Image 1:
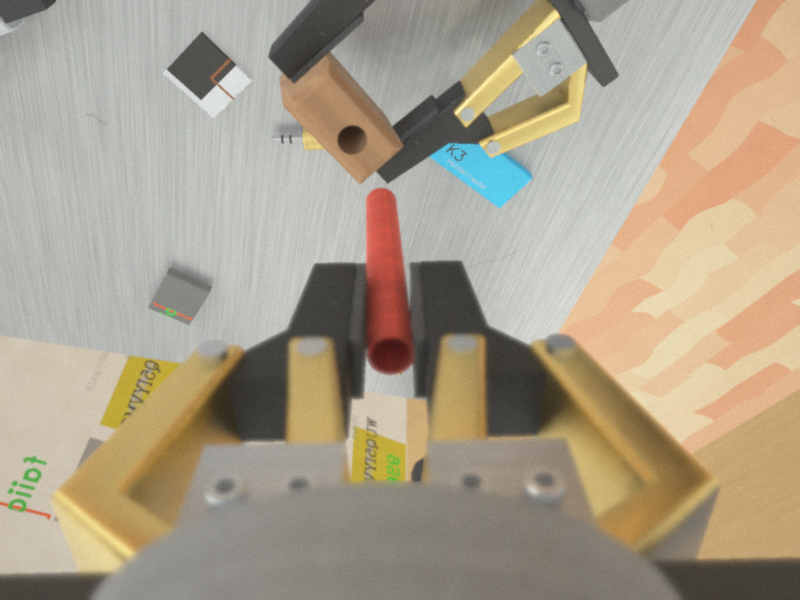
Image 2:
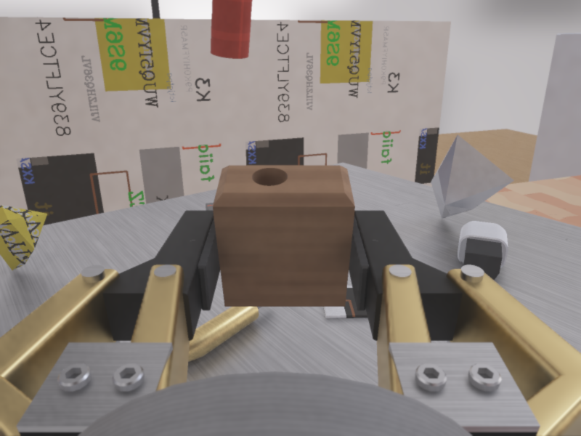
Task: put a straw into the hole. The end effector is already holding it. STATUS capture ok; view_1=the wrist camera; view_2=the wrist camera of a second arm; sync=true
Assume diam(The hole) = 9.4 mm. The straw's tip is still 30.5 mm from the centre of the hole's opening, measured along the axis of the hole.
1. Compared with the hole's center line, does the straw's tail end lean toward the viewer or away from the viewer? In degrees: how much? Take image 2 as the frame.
Away, 4 degrees
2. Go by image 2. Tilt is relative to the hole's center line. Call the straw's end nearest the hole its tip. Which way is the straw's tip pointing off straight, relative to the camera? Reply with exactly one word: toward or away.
toward
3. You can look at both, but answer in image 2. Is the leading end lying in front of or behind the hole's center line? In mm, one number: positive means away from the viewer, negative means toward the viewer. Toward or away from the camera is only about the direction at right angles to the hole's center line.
+2.7
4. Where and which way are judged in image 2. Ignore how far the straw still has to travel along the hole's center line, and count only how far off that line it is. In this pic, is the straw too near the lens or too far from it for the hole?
Too far
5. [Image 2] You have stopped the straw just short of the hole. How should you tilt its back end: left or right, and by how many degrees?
Left, 7°
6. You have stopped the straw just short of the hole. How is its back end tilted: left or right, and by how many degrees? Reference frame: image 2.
Right, 7°
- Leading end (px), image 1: [381, 202]
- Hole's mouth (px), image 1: [352, 140]
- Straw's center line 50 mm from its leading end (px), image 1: [387, 293]
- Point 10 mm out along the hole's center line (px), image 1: [356, 151]
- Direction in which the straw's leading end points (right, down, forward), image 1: [-0.05, -0.51, 0.86]
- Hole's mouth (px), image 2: [269, 176]
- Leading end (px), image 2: [229, 54]
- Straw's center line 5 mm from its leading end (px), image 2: [230, 30]
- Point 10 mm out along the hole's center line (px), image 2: [268, 141]
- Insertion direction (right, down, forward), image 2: [0.00, 0.81, 0.58]
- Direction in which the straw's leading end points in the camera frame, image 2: [-0.12, 0.85, 0.51]
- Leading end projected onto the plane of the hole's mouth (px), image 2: [238, 172]
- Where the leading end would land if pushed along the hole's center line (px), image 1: [365, 162]
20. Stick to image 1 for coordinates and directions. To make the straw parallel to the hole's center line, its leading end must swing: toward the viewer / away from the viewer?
Toward
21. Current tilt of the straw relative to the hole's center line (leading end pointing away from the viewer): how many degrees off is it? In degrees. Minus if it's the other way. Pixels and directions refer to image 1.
+5
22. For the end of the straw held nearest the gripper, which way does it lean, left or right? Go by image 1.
left
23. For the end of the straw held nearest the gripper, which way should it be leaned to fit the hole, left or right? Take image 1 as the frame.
right
